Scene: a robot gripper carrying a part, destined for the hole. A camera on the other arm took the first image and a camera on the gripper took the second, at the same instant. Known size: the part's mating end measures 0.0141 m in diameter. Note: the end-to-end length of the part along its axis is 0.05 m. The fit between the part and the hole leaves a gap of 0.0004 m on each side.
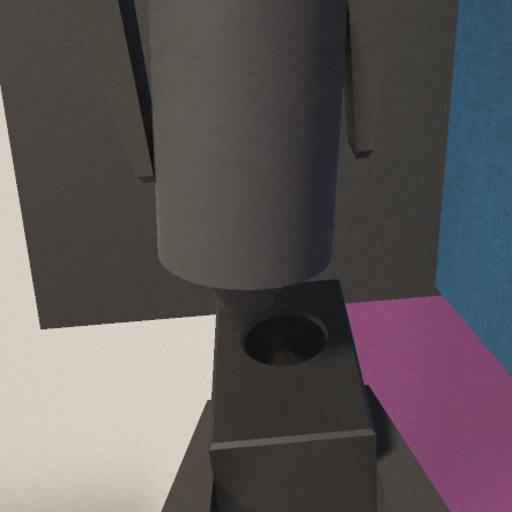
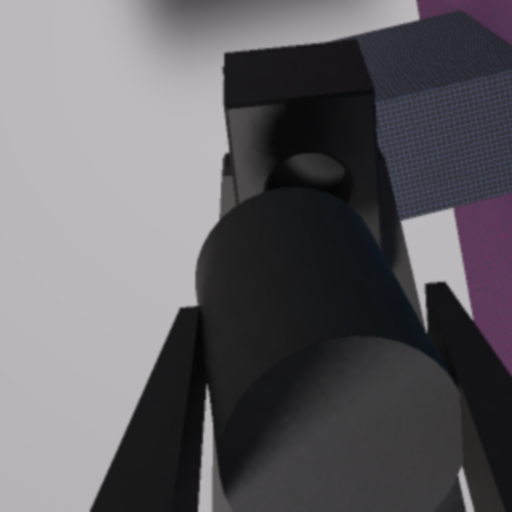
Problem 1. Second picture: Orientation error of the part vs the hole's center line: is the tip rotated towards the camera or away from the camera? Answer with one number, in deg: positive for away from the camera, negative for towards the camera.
6.3
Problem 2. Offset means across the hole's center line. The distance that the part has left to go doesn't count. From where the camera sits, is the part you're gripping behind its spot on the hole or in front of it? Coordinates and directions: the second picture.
Behind
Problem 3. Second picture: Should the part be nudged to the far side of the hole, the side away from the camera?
No
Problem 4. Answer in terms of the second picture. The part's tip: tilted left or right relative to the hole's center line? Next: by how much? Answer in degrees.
Left, 6.4°
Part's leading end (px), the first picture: (245, 301)
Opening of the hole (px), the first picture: (284, 336)
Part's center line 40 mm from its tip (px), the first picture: (247, 62)
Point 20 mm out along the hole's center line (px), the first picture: (276, 242)
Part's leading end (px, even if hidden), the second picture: (278, 245)
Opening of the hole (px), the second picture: (309, 192)
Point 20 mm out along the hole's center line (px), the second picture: (320, 260)
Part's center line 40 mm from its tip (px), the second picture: (328, 396)
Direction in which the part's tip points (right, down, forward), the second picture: [-0.16, -0.24, 0.96]
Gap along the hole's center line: 11 mm
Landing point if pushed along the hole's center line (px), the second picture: (275, 210)
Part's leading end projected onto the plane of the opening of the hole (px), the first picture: (251, 349)
